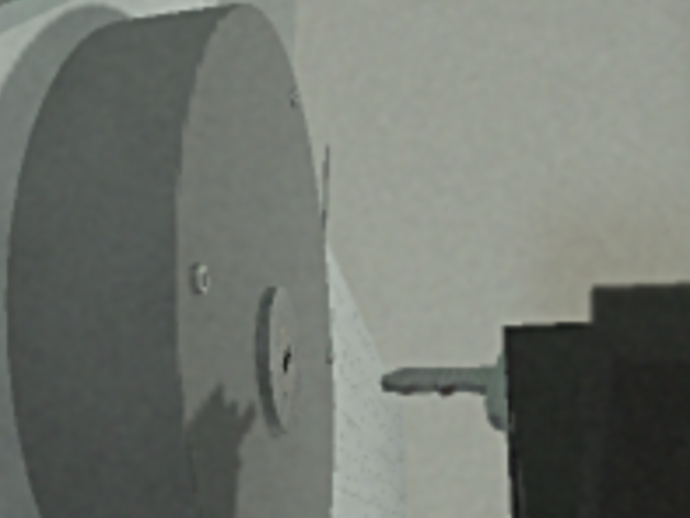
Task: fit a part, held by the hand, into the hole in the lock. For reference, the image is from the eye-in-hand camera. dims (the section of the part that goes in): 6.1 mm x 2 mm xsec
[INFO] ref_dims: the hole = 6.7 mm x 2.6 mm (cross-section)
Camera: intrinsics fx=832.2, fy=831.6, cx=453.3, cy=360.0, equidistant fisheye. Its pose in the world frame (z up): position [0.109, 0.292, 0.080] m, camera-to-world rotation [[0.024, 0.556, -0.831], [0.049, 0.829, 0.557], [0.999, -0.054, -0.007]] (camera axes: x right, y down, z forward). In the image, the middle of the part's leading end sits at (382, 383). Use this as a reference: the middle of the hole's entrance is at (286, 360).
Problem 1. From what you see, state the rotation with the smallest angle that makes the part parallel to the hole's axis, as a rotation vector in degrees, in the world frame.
[-8, -15, 0]
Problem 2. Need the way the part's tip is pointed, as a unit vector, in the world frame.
[-0.26, 0.13, -0.96]
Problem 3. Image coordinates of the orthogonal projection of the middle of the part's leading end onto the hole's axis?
(384, 354)
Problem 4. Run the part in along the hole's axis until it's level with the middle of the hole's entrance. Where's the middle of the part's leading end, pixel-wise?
(280, 388)
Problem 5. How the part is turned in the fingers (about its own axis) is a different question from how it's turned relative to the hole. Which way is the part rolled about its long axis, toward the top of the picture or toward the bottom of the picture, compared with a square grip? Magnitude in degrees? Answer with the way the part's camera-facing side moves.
Unclear from this view: somewhere between 37.0 degrees up and 8.0 degrees down. I'd look again from closer, or from another side.
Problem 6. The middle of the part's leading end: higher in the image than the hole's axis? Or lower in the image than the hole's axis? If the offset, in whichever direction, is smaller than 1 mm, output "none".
lower
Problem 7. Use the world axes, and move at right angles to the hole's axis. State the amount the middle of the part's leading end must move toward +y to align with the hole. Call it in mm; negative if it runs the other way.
-1
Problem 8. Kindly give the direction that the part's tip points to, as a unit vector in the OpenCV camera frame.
[-0.95, 0.01, 0.30]
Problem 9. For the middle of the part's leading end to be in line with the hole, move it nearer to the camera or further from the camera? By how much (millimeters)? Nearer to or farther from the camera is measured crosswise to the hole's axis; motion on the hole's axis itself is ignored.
Can't tell exactly from this view: somewhere between 3 mm further and 16 mm further. A closer look or another angle would help.
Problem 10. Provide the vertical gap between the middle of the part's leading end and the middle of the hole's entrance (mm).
18
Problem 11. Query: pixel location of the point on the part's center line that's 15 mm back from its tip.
(467, 382)
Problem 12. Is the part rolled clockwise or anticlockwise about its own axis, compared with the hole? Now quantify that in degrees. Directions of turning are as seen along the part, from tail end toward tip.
Unclear from this view: probably between 40.0 degrees clockwise and 6.0 degrees anticlockwise. A closer look or another angle would help.
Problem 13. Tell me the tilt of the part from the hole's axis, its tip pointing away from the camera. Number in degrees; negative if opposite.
17.1
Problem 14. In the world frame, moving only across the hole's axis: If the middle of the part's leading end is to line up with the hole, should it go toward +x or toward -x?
-x
